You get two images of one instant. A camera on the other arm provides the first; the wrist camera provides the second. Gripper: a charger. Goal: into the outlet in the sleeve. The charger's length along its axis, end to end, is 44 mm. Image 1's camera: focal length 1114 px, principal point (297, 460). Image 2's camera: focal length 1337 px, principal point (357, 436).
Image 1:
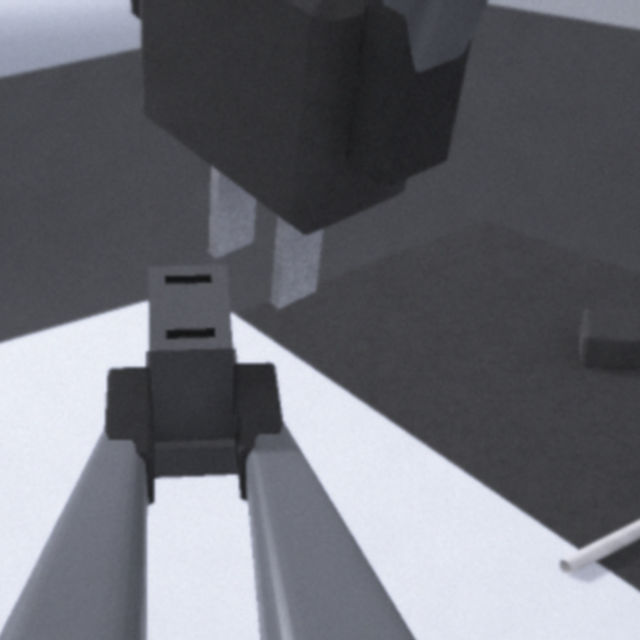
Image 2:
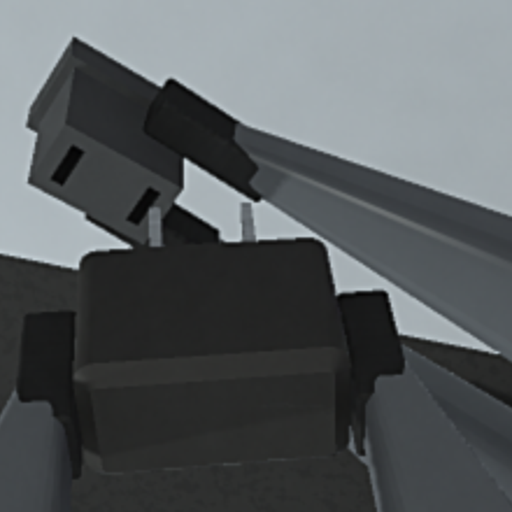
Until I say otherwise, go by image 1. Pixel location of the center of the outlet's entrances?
(189, 305)
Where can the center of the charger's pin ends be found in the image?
(261, 273)
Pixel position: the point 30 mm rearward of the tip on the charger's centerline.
(277, 55)
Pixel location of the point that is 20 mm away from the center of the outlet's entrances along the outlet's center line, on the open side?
(184, 184)
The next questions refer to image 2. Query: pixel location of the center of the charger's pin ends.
(201, 223)
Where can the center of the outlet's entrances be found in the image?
(105, 186)
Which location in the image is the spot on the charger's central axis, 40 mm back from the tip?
(215, 400)
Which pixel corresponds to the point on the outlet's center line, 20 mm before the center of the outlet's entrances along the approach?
(97, 262)
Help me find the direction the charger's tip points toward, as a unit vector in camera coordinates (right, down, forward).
[-0.13, -0.65, 0.75]
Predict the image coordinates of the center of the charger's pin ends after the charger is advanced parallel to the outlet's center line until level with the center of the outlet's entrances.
(202, 174)
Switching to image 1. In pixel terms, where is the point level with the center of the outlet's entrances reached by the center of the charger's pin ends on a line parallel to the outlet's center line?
(260, 351)
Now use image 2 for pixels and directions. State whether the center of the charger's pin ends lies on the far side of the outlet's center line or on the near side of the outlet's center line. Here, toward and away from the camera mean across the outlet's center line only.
Near side
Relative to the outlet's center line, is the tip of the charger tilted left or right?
Left
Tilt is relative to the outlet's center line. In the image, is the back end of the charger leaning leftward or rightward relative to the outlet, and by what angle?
Rightward, 3°
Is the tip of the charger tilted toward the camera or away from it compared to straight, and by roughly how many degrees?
Away from the camera, 2°
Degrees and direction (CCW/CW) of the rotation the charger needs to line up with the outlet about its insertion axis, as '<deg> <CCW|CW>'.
35 CW
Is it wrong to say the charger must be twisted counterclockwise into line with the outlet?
Yes
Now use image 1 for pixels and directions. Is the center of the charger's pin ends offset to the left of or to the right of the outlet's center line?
Right
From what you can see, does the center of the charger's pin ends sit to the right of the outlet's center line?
Yes
